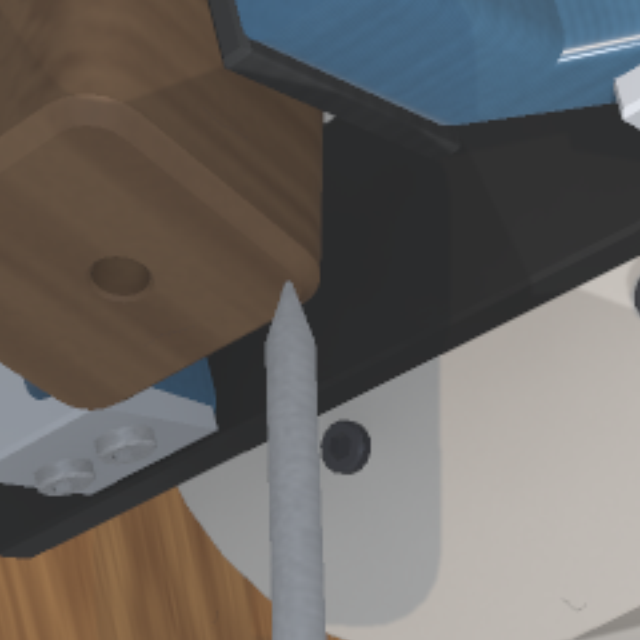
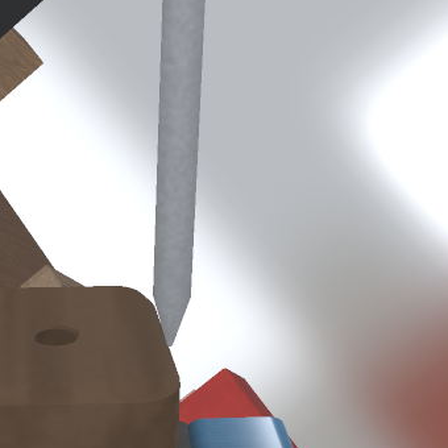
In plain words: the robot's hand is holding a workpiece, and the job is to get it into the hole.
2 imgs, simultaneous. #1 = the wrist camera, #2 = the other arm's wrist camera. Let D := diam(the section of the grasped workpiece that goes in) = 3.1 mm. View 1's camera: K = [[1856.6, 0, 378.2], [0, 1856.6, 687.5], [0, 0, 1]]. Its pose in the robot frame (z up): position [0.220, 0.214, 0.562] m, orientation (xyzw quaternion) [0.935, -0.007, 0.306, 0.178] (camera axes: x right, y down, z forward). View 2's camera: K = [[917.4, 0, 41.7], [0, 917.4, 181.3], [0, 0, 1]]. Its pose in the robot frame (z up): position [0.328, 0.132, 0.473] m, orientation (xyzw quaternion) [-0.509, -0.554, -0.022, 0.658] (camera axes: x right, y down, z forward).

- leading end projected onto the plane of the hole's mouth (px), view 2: (169, 361)
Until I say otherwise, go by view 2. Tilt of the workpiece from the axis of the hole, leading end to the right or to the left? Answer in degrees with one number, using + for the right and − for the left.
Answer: 0
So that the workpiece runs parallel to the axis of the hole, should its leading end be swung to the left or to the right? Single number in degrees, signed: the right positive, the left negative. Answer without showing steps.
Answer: 0
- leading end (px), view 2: (169, 344)
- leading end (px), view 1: (288, 283)
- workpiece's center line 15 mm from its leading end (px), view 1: (294, 486)
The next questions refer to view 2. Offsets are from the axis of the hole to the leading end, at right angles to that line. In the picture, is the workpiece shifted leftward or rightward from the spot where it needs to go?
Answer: It's shifted rightward.
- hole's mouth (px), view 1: (120, 279)
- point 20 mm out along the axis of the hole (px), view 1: (97, 539)
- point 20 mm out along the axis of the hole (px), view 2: (53, 118)
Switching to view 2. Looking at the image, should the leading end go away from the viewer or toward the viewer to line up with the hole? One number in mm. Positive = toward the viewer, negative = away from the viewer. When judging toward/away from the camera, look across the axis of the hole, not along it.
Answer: -4.8
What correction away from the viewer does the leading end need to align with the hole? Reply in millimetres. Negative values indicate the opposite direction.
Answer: 4.8
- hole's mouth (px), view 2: (55, 334)
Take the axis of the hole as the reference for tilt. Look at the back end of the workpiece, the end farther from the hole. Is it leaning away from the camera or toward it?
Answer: Toward it
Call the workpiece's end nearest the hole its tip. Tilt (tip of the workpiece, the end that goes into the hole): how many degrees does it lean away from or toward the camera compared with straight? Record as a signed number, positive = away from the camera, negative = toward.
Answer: 4°
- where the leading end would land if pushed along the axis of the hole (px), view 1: (289, 264)
